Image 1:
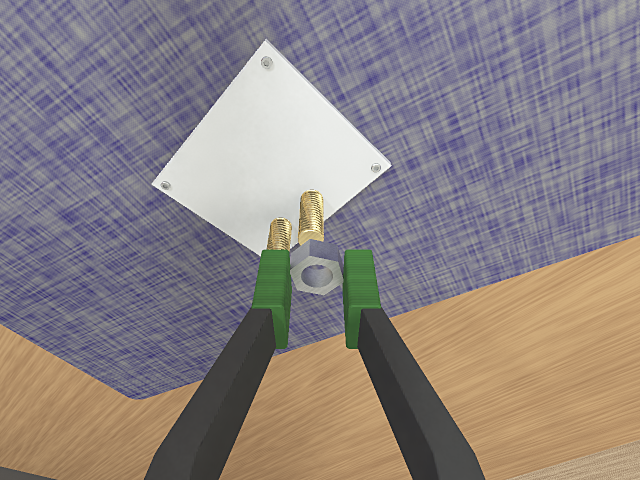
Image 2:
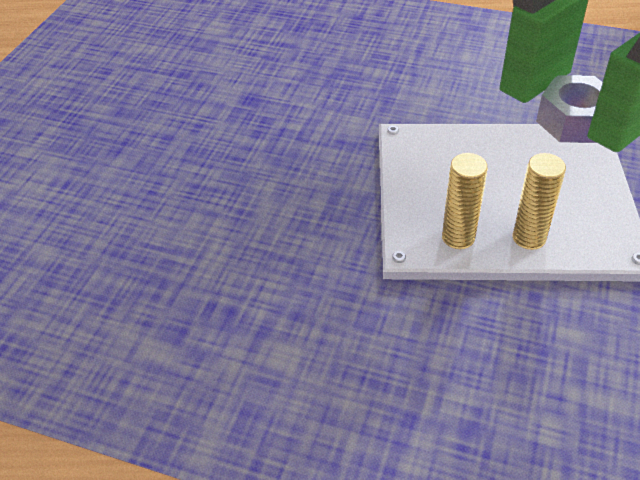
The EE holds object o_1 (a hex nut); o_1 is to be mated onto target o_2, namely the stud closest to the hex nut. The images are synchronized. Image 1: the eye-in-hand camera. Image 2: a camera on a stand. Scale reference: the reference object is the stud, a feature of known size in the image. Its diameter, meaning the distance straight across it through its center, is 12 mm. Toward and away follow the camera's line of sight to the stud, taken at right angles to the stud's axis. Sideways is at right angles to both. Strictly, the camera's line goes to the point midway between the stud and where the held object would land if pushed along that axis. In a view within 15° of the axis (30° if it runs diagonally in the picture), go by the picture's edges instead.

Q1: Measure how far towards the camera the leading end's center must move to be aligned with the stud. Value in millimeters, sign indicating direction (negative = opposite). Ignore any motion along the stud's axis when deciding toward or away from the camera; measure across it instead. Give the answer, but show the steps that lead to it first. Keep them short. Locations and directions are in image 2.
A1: Image 2: leading end at (573, 122), stud at (547, 164)
Image 1: leading end at (317, 258), stud at (310, 240)
Let g be the gap along the axis, d the offset away from image 2's camera, and s the offset to the right in image 2
s ≈ 4.4 mm
In image 2 it looks 13.7 mm out along the axis: 0.77 g + 0.64 d - 0.01 s = 13.7
In image 1 it looks 7.3 mm out along the axis: 0.64 g - 0.67 d - 0.38 s = 7.3
Solving: g = 16.2 mm, d = 2.0 mm
Answer: 2.0

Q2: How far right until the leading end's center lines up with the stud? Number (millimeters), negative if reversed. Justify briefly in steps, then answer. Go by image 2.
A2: Leading end at (573, 122), stud at (547, 164)
Gap along the axis ≈ 16.2 mm
Pushed straight on, it lands at (562, 163)
Its miss has a component of 14.4 px right
Scale that way ≈ 3.29 px/mm
Offset = 14.4 / 3.29 = 4.4 mm
Answer: -4.4
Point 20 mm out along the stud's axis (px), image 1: (309, 271)
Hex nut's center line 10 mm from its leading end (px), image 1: (316, 276)
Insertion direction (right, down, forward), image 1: [0.00, -0.64, 0.77]
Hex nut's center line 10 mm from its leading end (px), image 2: (580, 95)
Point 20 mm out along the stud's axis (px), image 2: (559, 113)
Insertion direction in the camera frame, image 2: [0.03, 0.68, 0.73]
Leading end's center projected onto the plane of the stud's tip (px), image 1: (317, 233)

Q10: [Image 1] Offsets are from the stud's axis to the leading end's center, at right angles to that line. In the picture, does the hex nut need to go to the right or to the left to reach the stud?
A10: It needs to go to the left.

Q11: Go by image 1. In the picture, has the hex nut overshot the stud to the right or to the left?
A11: It has overshot to the right.
